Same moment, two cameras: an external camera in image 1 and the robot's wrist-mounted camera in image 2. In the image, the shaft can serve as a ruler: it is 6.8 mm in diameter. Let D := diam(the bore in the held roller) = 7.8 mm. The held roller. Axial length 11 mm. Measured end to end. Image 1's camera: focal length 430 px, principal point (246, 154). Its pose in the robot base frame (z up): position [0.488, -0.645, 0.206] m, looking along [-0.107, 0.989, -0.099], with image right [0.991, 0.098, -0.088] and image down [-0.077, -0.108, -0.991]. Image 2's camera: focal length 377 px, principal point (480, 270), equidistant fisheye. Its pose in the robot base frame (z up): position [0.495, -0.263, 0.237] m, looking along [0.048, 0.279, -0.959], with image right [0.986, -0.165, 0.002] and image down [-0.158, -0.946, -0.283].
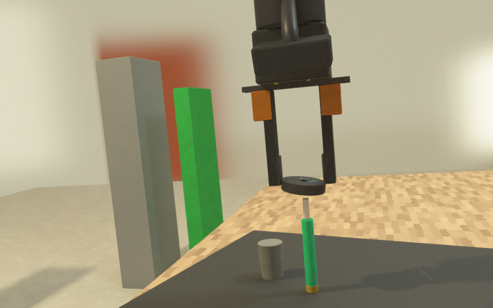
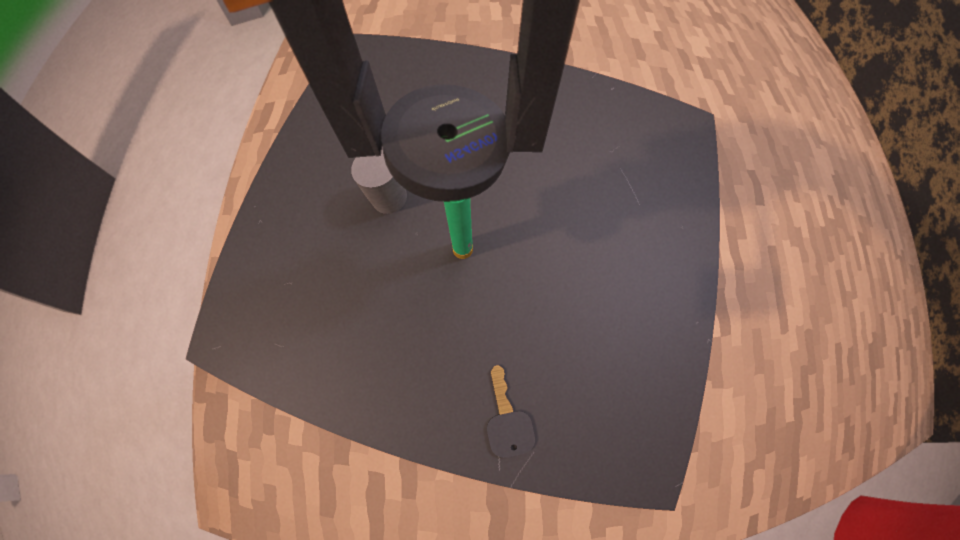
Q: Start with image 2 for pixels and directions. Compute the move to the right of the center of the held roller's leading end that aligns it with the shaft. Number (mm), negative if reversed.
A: +2.1

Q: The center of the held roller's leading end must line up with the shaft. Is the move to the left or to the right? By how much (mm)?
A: Right, 2.1 mm

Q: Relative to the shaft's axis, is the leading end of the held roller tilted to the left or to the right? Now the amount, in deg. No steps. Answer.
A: Left, 8°

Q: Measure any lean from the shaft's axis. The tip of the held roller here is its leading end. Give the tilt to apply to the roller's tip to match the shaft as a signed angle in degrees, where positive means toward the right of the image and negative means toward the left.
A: +8°

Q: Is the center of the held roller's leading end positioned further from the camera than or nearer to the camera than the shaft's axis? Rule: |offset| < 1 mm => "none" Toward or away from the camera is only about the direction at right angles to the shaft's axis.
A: Further

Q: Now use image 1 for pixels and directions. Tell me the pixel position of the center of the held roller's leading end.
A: (302, 190)

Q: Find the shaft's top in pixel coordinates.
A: (305, 198)

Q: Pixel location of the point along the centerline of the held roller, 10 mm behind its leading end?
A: (303, 181)

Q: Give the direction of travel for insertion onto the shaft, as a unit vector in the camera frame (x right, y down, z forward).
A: [0.09, 0.99, 0.10]

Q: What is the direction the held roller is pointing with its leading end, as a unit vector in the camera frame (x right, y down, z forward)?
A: [-0.05, 0.99, 0.15]

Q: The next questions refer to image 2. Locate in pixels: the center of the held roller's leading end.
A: (445, 147)

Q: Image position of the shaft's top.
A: (452, 162)

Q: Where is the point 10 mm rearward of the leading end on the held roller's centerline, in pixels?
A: (447, 132)

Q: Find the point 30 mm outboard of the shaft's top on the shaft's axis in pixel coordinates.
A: (447, 116)

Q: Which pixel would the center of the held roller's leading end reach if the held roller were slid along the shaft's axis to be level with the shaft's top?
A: (446, 159)

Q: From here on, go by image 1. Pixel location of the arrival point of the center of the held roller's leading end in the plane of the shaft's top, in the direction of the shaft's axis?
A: (303, 197)

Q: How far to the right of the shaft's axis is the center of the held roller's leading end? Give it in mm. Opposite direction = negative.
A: -2.1

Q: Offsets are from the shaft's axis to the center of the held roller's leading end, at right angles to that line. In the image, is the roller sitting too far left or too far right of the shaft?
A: Left
